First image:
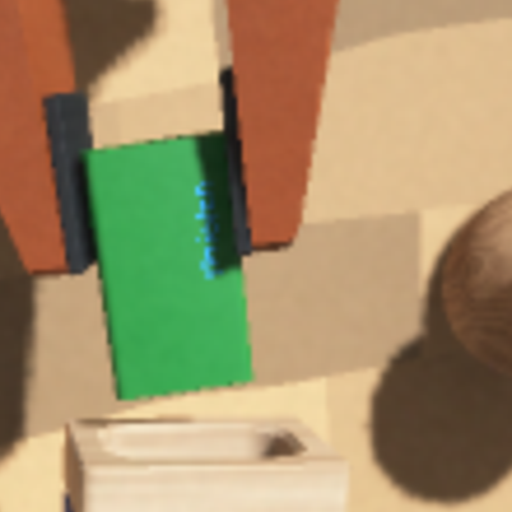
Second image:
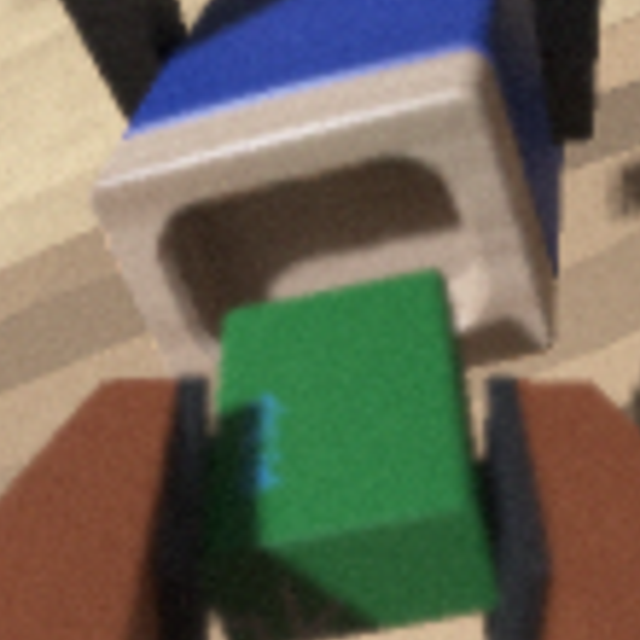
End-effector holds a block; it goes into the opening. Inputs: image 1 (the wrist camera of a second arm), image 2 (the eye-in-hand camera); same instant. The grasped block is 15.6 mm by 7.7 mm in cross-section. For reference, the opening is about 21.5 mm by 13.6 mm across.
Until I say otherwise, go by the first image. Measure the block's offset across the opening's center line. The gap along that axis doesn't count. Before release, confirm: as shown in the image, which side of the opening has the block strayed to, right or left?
Left
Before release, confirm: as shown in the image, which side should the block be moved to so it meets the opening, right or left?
Right
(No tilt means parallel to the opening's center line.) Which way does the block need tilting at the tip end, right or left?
Left
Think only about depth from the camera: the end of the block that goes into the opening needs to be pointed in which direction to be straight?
Toward the camera
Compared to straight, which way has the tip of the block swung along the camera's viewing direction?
Away from the camera
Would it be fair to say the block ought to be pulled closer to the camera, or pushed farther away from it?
pulled
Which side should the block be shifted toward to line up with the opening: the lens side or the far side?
the lens side
